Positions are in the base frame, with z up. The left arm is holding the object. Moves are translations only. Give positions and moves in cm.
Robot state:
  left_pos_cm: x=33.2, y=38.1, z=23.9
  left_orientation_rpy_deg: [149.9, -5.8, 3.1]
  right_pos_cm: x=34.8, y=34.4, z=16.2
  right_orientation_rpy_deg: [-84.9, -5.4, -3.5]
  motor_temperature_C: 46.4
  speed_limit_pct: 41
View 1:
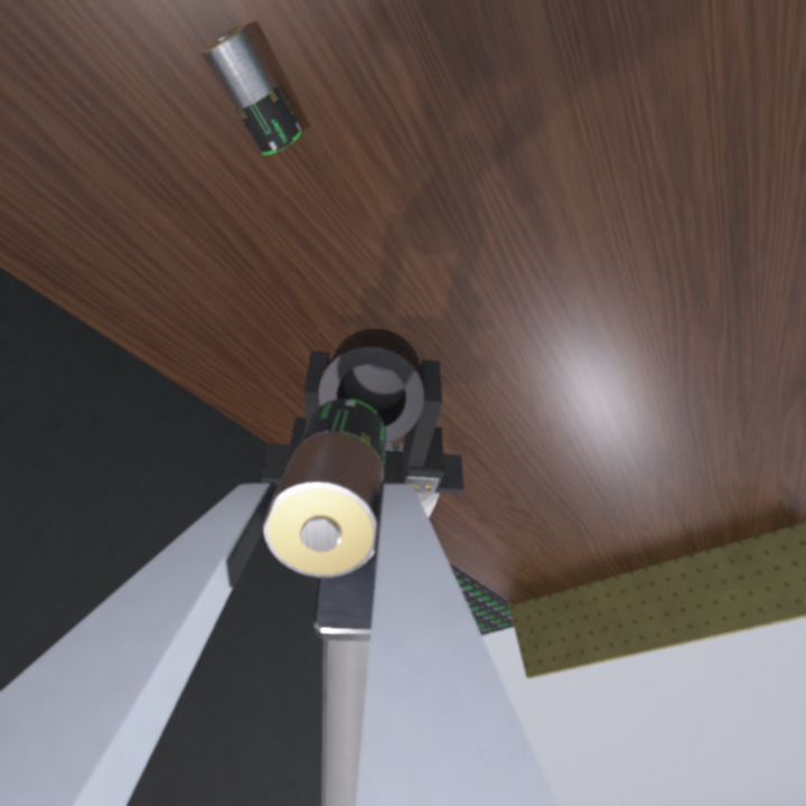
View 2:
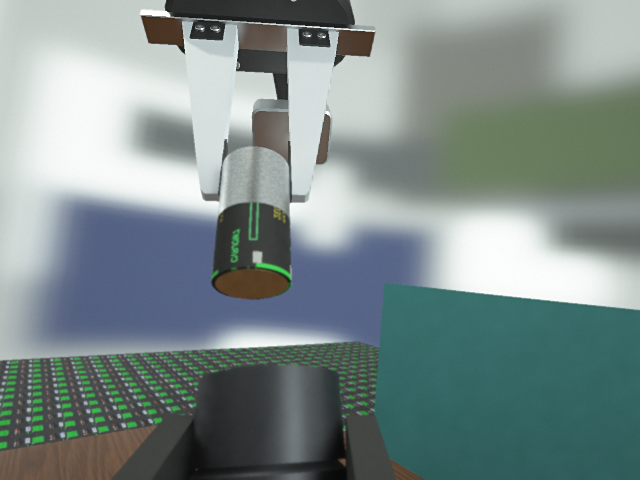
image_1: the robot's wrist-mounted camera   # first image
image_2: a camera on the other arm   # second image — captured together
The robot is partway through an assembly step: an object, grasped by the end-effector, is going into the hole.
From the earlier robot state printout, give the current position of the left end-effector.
x=33.2, y=38.1, z=23.9

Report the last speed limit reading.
41%

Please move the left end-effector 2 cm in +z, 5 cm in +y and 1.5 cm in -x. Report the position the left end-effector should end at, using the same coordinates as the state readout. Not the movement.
x=31.7, y=43.1, z=25.9
